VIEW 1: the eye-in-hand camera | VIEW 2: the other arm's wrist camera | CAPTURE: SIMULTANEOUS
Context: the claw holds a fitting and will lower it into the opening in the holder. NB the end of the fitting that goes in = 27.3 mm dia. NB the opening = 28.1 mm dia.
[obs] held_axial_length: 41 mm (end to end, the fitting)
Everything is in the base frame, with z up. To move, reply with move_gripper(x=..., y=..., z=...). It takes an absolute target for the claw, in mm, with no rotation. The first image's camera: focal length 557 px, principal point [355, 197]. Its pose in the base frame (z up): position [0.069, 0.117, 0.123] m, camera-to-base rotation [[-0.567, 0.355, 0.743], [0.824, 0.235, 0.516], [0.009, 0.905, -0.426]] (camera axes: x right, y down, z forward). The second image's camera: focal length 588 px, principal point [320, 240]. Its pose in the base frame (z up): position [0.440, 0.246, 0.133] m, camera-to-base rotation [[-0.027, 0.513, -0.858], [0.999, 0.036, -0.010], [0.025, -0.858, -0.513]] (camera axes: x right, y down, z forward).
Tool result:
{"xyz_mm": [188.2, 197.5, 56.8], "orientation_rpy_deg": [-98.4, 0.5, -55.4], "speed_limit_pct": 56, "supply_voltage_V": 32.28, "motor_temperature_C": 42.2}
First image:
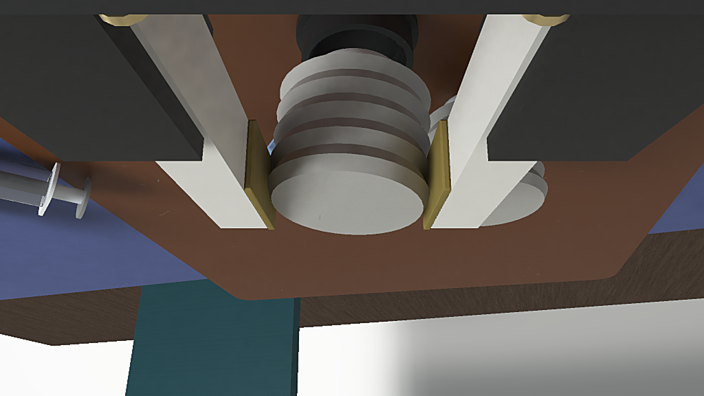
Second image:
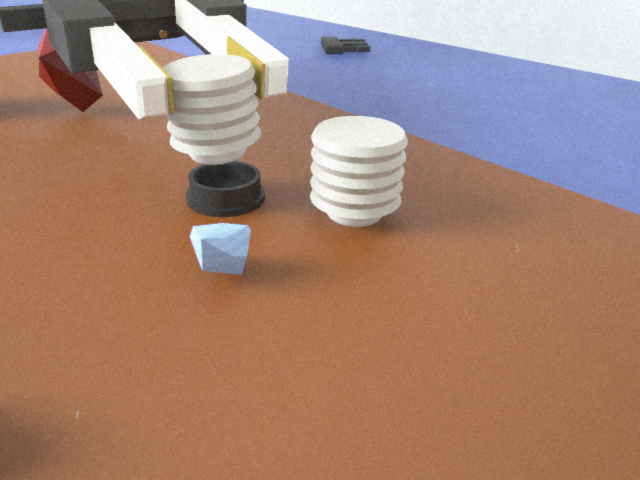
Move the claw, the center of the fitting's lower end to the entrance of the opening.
move_gripper(x=192.4, y=200.7, z=47.3)

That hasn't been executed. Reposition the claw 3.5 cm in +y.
move_gripper(x=188.2, y=232.5, z=56.8)

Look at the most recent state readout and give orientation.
[-98.4, 0.5, -55.4]
